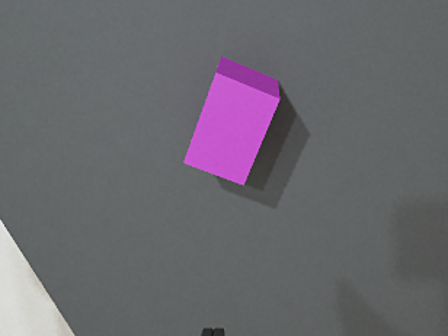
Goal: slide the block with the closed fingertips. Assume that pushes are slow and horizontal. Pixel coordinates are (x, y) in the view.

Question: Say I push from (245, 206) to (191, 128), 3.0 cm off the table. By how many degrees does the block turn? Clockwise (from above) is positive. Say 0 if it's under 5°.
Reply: 30
